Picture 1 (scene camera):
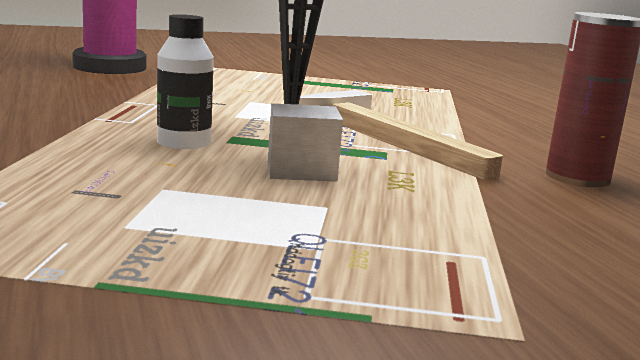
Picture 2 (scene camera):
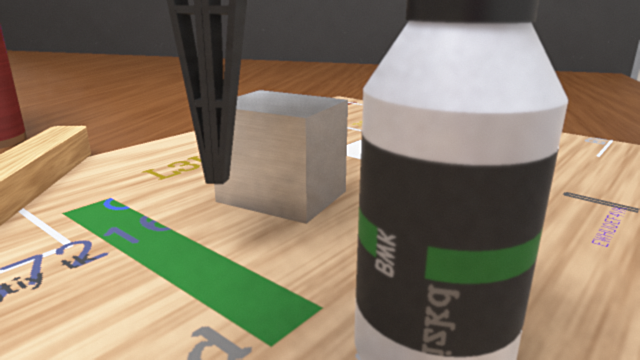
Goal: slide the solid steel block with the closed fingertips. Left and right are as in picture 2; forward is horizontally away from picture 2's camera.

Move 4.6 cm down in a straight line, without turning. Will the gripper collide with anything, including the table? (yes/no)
yes
